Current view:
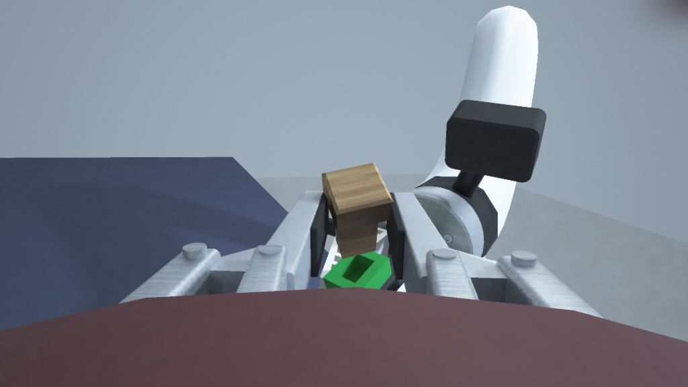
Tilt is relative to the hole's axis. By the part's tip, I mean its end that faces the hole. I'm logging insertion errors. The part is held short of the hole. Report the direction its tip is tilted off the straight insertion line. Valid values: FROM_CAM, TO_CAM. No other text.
FROM_CAM
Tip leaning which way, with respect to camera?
Away from the camera.
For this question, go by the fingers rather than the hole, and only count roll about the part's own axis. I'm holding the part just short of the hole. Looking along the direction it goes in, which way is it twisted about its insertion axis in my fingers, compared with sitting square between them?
Counterclockwise
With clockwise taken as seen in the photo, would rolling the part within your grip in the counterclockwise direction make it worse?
Yes
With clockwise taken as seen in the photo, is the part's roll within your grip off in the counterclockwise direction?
Yes
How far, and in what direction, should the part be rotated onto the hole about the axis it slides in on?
36 degrees counterclockwise
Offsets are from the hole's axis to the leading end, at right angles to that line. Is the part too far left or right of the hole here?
right
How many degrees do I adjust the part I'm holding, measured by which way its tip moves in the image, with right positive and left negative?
8°
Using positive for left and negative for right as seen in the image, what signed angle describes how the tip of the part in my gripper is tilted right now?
8°
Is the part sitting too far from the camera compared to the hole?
No
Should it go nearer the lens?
No
